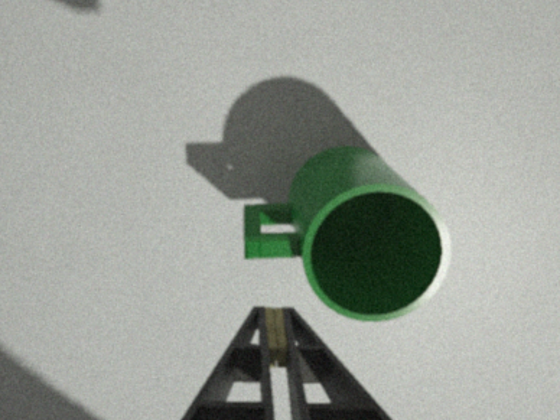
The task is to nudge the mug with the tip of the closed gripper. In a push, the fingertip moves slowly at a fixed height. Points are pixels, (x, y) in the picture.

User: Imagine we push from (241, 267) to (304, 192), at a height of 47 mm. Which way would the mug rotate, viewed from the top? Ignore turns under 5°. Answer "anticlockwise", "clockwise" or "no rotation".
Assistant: clockwise
